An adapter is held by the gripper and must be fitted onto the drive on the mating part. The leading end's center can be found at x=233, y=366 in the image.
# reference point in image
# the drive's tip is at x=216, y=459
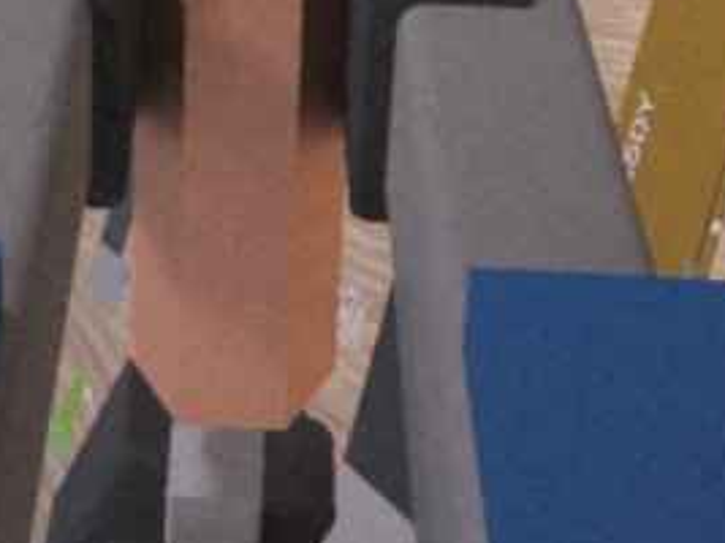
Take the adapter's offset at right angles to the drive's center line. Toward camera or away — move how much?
1.3 mm toward the camera.

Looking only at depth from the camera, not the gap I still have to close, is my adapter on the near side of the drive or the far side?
It's on the far side.

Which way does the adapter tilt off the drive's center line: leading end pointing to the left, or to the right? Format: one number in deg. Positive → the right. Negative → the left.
1

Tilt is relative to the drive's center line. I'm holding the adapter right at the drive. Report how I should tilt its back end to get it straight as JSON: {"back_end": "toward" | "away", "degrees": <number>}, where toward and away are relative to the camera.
{"back_end": "toward", "degrees": 6}

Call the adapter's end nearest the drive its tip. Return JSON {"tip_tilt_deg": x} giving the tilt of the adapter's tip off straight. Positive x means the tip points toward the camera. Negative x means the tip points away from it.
{"tip_tilt_deg": 6}

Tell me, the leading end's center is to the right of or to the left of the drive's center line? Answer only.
right

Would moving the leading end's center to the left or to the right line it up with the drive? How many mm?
left, 0.8 mm
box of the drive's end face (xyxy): [166, 419, 263, 502]
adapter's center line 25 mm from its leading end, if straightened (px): x=251, y=54
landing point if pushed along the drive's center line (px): x=229, y=445
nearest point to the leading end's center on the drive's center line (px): x=220, y=380
